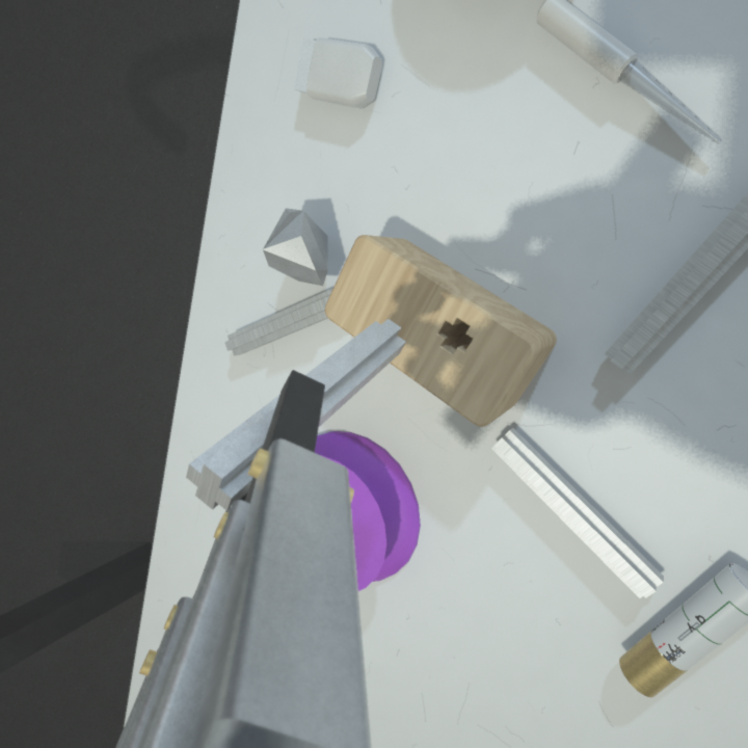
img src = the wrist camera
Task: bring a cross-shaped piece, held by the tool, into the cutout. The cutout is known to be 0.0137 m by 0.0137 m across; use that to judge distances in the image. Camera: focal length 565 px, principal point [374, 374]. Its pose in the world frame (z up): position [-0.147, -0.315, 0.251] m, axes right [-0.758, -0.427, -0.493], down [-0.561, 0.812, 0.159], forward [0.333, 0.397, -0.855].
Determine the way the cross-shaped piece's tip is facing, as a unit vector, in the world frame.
[0.13, -0.27, -0.95]
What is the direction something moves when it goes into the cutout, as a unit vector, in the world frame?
[0.00, 0.00, -1.00]
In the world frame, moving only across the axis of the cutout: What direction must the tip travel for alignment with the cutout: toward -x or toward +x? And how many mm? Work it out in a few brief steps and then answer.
Move toward the bottom of the picture ≈ 5.5 mm, along [-0.71, 0.70, 0.00]
Move away from the viewer ≈ -5.4 mm, along [0.70, 0.71, 0.00]
x: 5.5 × -0.71 + -5.4 × 0.7 = -7.7 mm
Final answer: -x, 7.7 mm
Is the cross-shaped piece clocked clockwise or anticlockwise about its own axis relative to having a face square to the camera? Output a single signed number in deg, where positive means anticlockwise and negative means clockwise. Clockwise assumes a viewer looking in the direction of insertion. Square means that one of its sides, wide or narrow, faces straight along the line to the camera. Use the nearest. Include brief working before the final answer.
Across its tip, its midline runs from [373, 326] to [403, 347]
Square to the camera, that would run from [376, 322] to [399, 351]
So it's rolled about 19° anticlockwise
Final answer: 19
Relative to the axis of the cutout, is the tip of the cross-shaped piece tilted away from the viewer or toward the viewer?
toward
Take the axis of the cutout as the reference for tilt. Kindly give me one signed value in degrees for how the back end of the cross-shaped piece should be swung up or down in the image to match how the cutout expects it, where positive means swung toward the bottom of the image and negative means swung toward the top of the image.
-16°
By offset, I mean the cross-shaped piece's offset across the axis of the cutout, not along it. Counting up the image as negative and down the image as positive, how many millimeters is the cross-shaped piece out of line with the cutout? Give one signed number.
-5.5 mm
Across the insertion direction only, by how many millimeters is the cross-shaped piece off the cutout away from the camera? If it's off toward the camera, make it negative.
+5.4 mm
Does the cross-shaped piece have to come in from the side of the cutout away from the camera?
Yes
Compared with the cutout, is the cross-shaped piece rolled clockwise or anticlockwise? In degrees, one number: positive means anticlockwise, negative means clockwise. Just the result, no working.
-4
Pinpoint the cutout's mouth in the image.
[454, 336]
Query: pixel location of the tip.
[388, 337]
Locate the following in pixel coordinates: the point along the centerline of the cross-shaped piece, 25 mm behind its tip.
[349, 369]
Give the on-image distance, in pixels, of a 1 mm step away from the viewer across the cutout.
2.3
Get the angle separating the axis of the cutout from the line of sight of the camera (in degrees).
22 degrees
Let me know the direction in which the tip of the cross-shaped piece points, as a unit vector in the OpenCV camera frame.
[0.49, -0.44, 0.75]
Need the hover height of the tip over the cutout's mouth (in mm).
44.5 mm
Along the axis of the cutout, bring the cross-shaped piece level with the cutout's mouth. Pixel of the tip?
[439, 325]
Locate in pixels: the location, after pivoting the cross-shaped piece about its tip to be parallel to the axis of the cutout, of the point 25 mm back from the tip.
[349, 345]
